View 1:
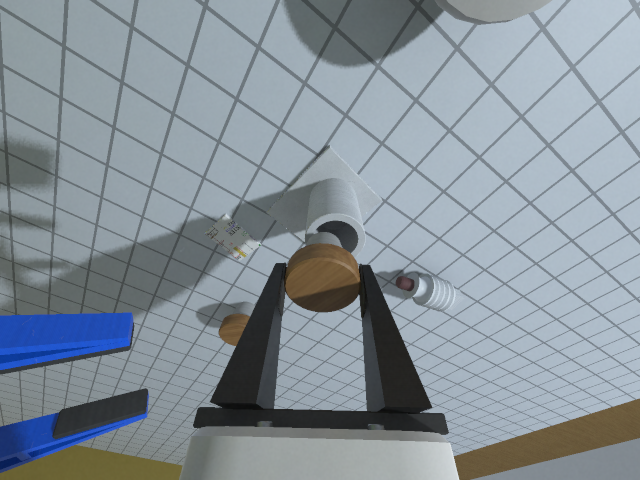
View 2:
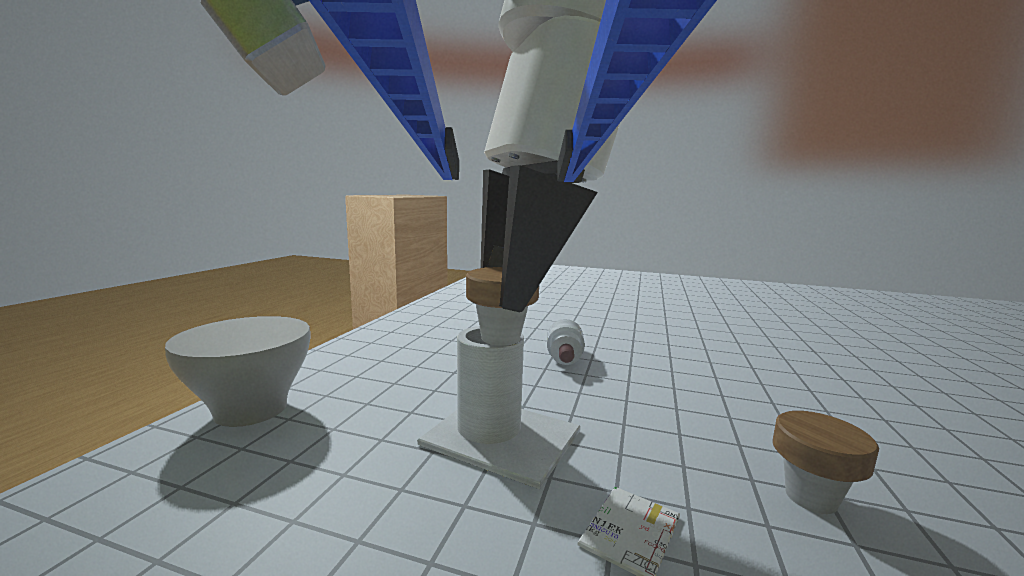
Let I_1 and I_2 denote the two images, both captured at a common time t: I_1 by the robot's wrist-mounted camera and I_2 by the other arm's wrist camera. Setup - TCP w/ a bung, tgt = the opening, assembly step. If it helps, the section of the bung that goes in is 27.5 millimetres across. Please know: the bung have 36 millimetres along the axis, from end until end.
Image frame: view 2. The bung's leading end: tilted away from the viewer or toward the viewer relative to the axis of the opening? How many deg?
away, 1°
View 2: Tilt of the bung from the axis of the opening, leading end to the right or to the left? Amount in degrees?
left, 1°
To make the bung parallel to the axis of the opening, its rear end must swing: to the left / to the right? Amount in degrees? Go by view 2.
left, 1°
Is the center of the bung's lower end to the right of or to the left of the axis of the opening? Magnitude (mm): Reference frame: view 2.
right, 5.5 mm
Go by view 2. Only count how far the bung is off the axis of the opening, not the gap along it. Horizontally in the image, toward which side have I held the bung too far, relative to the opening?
The right.
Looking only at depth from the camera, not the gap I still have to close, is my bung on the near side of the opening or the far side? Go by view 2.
It's on the near side.
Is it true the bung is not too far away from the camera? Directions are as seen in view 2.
Yes
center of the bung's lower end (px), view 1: [323, 245]
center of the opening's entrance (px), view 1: [335, 240]
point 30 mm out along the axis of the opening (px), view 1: [336, 274]
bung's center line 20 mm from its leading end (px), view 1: [322, 267]
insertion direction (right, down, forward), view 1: [0.02, -0.57, 0.82]
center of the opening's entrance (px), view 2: [490, 335]
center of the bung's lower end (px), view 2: [500, 338]
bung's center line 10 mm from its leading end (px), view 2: [501, 321]
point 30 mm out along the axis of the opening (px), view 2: [491, 282]
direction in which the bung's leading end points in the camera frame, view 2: [-0.04, 0.97, 0.24]
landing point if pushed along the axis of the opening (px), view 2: [500, 339]
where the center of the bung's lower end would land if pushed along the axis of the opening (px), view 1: [323, 245]
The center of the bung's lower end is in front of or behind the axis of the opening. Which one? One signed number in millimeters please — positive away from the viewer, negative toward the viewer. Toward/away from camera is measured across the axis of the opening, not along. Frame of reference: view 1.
3.6
